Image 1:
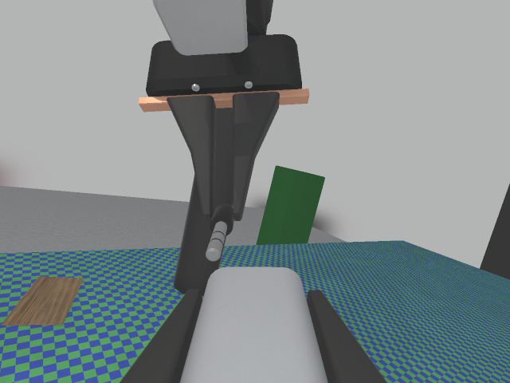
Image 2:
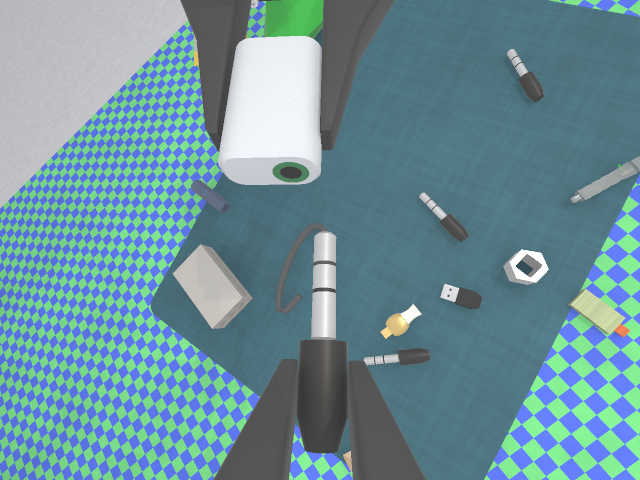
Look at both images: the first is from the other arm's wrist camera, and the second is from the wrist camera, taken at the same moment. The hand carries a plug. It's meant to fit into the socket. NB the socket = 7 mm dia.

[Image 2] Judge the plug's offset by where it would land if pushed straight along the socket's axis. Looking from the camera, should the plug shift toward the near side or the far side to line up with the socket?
Far side
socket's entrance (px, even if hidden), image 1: [235, 289]
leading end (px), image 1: [212, 256]
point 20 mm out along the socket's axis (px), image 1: [239, 258]
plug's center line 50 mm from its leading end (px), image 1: [225, 212]
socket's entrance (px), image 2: [290, 172]
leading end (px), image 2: [325, 234]
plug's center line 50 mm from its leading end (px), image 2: [321, 430]
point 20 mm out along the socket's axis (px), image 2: [287, 230]
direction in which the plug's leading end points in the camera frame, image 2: [0.02, -0.93, 0.37]
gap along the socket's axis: 21 mm
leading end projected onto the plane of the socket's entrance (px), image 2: [326, 171]
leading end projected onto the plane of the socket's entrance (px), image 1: [203, 288]
